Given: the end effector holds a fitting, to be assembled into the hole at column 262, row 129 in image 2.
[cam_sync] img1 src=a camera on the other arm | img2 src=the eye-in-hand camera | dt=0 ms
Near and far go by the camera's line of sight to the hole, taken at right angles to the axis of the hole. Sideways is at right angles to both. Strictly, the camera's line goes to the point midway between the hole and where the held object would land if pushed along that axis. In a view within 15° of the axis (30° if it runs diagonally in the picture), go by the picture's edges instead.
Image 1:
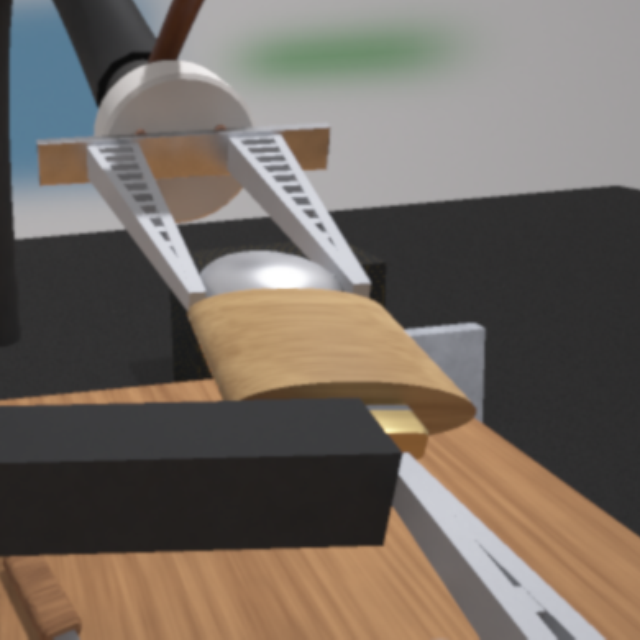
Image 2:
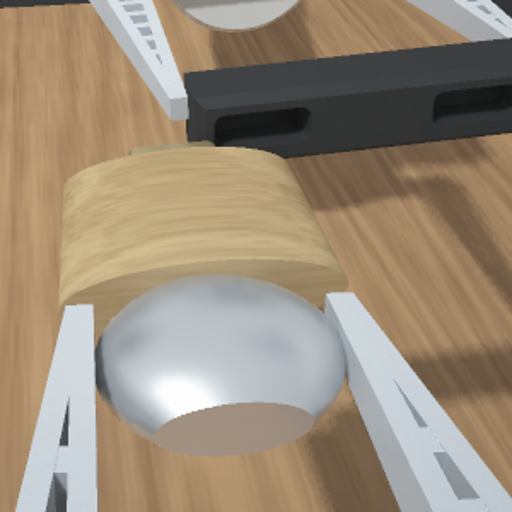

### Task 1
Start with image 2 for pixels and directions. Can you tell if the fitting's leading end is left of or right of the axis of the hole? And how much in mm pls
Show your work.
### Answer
Tip at (171, 156), hole at (262, 129)
Gap along the axis ≈ 0.5 mm
Pushed straight in, it lands at (170, 154)
Its miss has a component of 94.9 px left
Scale that way ≈ 4.28 px/mm
Offset = 94.9 / 4.28 = 22.2 mm
Final answer: Left, 22.2 mm
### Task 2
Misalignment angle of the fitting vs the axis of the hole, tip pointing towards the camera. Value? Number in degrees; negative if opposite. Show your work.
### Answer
If it were straight, the fitting would be seen about 33° from end-on
It's seen about 32° from end-on
Its rear end leans 33 - 32 = 1° closer to the camera, so its tip points farther from the camera
Final answer: -1
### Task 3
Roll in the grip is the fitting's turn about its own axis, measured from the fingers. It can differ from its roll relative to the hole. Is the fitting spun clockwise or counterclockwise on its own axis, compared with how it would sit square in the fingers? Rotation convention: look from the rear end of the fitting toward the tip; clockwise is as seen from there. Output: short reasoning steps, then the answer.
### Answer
Across its tip, its midline runs from (130, 160) to (212, 152)
Square in the fingers, that would run from (129, 157) to (212, 154)
So it's rolled about 4° counterclockwise
Final answer: Counterclockwise
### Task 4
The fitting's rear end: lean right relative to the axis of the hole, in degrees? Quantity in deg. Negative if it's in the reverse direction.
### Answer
-2
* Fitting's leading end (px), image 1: (374, 446)
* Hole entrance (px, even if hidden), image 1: (263, 432)
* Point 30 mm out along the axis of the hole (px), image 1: (215, 342)
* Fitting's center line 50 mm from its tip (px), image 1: (281, 306)
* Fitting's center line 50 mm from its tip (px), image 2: (207, 313)
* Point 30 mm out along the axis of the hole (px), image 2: (306, 206)
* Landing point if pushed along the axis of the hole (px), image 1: (376, 448)
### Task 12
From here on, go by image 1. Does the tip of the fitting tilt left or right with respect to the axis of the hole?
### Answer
Left
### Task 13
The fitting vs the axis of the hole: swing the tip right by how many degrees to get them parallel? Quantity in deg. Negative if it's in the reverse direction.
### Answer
2
